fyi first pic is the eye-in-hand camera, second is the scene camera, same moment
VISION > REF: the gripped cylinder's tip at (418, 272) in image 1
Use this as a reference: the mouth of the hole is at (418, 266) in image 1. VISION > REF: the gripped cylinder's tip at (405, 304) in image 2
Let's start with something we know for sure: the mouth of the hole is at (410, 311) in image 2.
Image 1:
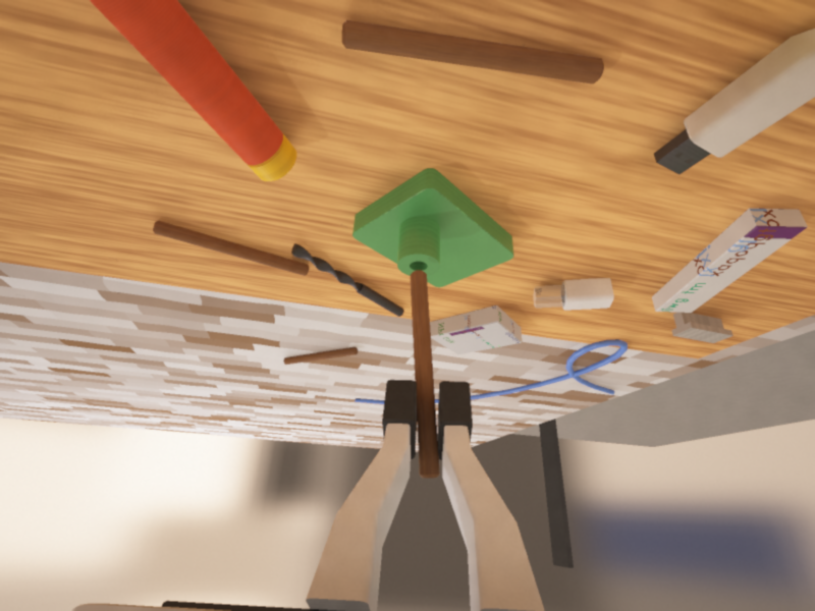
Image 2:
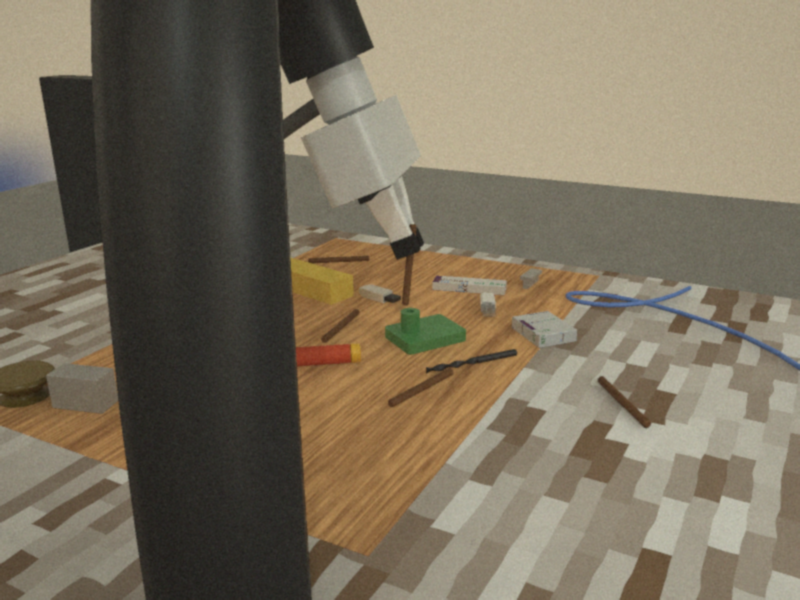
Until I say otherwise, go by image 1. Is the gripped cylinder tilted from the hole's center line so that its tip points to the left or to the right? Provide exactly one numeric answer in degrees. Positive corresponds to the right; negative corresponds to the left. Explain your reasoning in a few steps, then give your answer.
Tip at (418, 272)
50 mm back along its center line: (425, 408)
If it were straight, that would be at (413, 405)
The difference has a component of 12.4 px to the right
At about 3.07 px/mm, that's 12.4 / 3.07 = 4.0 mm
Its rear end leans asin(4.0 / 50) = 5° that way, so its tip points to the left
Answer: -5

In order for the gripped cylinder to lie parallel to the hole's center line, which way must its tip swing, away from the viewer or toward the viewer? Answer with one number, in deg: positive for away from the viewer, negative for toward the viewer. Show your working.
If it were straight, the gripped cylinder would be seen about 58° from end-on
It's seen about 63° from end-on
Its rear end leans 63 - 58 = 5° away from the viewer, so its tip points toward the viewer
Answer: +5

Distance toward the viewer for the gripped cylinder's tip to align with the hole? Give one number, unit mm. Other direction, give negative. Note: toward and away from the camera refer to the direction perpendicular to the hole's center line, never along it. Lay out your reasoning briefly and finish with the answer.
Image 1: tip at (418, 272), hole at (418, 266)
Image 2: tip at (405, 304), hole at (410, 311)
Let g be the gap along the axis, d the offset away from image 1's camera, and s the offset to the right in image 1
s ≈ -0.1 mm
In image 1 it looks 2.5 mm out along the axis: 0.84 g + 0.54 d = 2.5
In image 2 it looks -4.4 mm across the axis (right is positive): 0.97 d + 0.23 s = -4.4
Solving: g = 5.9 mm, d = -4.5 mm
Answer: -4.5
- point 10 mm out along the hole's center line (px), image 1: (417, 288)
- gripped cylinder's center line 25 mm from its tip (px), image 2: (407, 277)
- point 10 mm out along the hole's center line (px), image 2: (410, 300)
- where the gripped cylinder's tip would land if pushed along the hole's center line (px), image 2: (405, 310)
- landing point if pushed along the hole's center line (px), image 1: (418, 259)

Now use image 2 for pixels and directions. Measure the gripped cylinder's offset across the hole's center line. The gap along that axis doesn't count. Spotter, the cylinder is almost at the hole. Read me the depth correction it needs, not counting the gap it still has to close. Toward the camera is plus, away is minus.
+1.0 mm

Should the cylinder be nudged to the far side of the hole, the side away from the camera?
No
